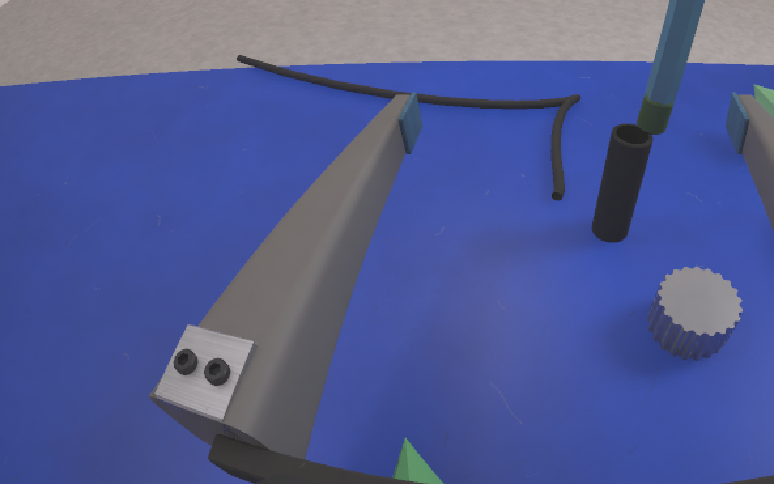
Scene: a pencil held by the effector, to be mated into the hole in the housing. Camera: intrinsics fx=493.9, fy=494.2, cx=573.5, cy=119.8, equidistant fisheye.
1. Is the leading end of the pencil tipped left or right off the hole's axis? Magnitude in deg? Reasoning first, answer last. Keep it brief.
Leading end at (650, 128)
30 mm back along its center line: (673, 49)
If it were straight, that would be at (669, 49)
The difference has a component of 3.9 px right
At about 3.11 px/mm, that's 3.9 / 3.11 = 1.3 mm
Its rear end leans asin(1.3 / 30) = 2° that way, so its leading end points left
=> 2° left
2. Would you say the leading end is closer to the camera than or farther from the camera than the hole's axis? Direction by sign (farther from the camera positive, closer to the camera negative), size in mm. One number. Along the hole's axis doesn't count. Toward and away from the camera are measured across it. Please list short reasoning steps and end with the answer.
Leading end at (650, 128), hole at (632, 134)
Gap along the axis ≈ 0.4 mm
Pushed straight in, it lands at (650, 128)
Its miss has a component of 9.4 px farther from the camera
Scale that way ≈ 1.52 px/mm
Offset = 9.4 / 1.52 = 6.2 mm
=> +6.2
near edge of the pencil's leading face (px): (649, 134)
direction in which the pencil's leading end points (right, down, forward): [-0.18, 0.84, 0.51]
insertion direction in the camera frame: [-0.13, 0.84, 0.52]
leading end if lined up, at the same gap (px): (632, 133)
